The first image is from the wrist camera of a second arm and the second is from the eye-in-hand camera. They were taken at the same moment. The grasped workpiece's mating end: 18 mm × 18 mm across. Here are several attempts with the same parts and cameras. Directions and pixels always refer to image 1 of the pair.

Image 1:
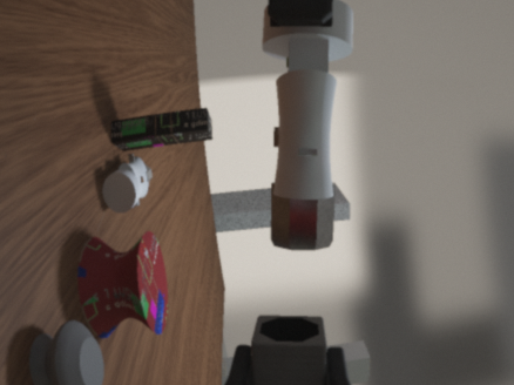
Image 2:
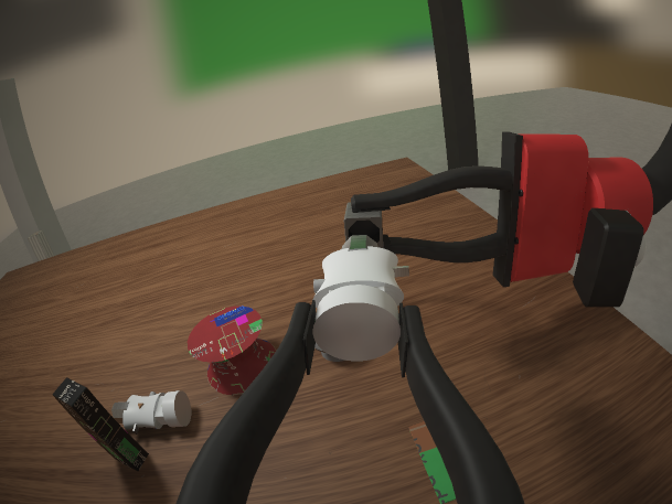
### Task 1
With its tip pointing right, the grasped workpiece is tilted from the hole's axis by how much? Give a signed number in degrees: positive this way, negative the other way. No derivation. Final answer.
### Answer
0
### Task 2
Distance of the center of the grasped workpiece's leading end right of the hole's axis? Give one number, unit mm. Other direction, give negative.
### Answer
3.1
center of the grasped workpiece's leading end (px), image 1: (301, 244)
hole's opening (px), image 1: (289, 328)

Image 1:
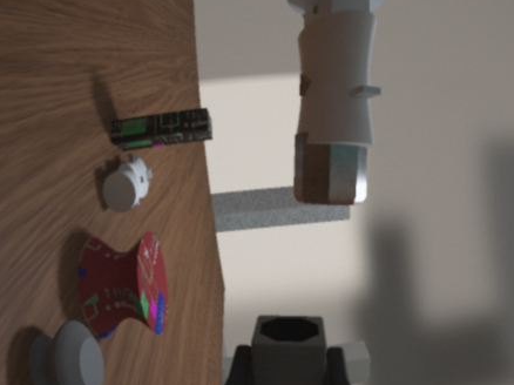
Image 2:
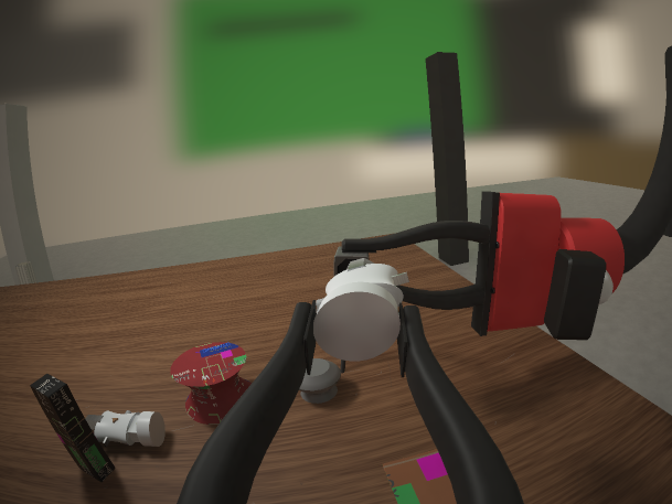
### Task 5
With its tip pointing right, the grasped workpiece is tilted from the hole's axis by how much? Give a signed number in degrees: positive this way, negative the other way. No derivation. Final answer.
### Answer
0
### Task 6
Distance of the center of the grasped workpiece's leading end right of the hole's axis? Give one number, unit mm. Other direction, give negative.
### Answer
10.4
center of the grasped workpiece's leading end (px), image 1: (329, 202)
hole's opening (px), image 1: (289, 328)

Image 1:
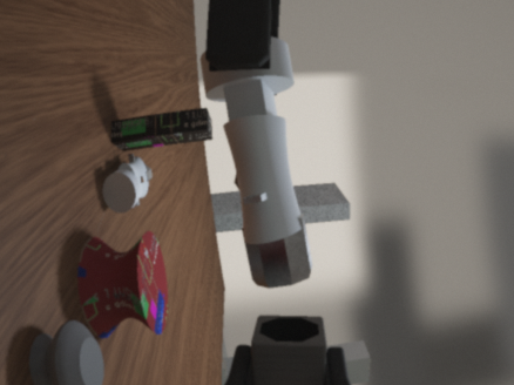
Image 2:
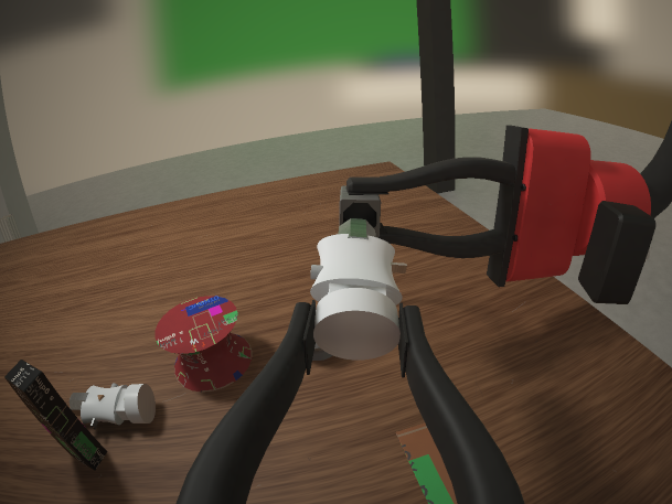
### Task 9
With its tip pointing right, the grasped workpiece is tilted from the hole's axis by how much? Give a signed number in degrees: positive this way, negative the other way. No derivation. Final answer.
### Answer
11
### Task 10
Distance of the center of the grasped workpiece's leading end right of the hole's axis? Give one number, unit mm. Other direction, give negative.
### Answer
-1.9
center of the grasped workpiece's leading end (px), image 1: (284, 278)
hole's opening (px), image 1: (289, 328)

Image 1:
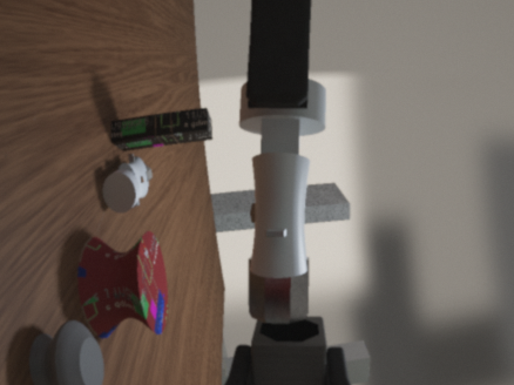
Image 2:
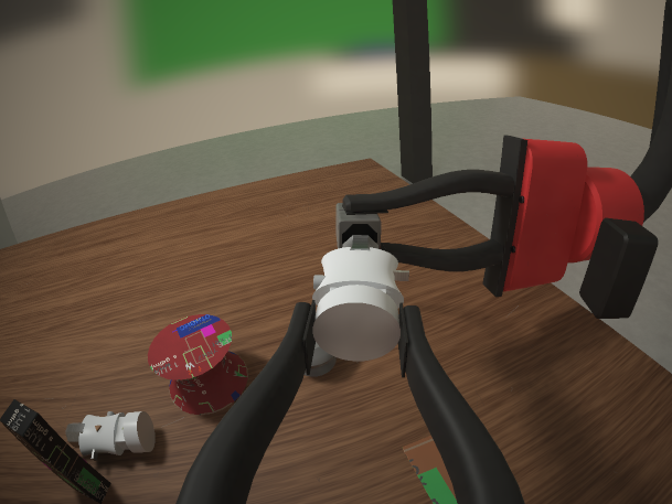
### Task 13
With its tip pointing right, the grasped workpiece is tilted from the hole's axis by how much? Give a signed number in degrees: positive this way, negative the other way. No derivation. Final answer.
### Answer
0
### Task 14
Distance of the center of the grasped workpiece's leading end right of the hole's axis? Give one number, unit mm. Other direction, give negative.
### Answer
-3.4
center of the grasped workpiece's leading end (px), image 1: (278, 315)
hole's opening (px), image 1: (289, 328)
